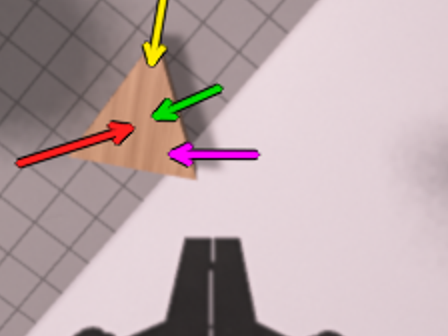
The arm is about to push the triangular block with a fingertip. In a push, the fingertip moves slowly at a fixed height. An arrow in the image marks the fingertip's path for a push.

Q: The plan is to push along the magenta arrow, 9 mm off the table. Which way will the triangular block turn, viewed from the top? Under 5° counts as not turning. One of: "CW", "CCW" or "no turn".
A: CW
